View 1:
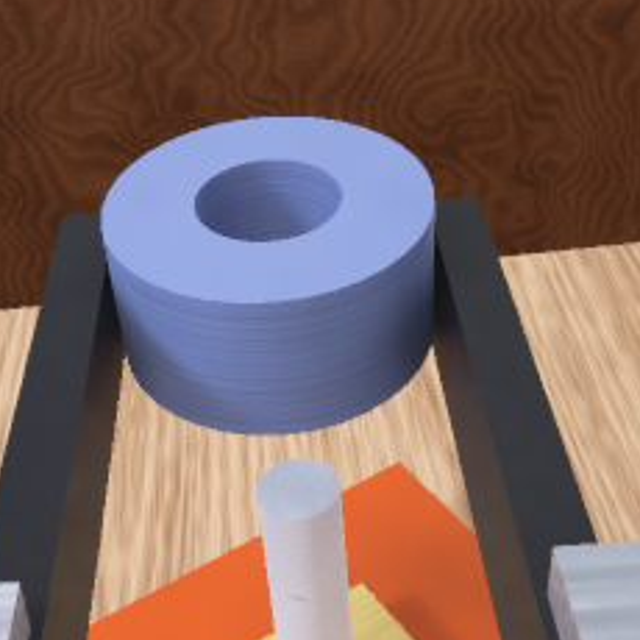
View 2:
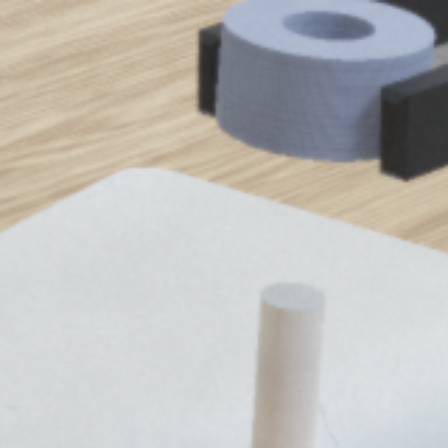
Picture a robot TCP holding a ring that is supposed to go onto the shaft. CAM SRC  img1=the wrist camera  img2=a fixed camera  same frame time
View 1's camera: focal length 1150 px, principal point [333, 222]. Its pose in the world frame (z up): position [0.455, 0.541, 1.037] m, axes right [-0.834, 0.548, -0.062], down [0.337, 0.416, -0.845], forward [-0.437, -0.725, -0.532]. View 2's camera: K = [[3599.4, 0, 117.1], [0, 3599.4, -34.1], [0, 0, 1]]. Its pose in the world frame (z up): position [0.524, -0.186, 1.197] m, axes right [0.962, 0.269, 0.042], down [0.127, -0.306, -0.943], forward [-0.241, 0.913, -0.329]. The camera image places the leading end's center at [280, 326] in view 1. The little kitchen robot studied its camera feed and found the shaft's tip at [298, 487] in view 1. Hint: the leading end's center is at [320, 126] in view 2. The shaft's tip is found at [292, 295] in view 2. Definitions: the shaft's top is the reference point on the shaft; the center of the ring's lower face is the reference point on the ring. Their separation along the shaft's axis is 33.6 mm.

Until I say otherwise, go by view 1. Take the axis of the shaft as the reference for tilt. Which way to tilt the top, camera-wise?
Away from the camera.
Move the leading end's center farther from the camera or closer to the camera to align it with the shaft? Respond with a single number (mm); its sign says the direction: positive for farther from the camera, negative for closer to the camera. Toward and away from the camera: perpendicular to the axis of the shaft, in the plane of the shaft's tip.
4.8
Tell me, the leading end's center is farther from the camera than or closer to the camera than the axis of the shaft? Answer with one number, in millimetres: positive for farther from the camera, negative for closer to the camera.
-4.8
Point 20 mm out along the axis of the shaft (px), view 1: [286, 384]
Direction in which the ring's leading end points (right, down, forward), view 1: [0.05, 0.82, 0.57]
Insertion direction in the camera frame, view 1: [0.06, 0.84, 0.53]
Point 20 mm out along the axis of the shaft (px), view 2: [299, 199]
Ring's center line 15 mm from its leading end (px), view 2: [326, 50]
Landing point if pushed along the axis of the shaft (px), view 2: [309, 289]
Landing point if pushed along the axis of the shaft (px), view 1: [300, 511]
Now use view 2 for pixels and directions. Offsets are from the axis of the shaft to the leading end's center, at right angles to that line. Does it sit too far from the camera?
Yes.
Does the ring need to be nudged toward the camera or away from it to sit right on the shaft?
Toward it
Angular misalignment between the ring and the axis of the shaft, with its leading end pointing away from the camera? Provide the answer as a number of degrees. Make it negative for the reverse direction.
-3
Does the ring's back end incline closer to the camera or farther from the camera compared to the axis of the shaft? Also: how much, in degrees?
Farther, 3°
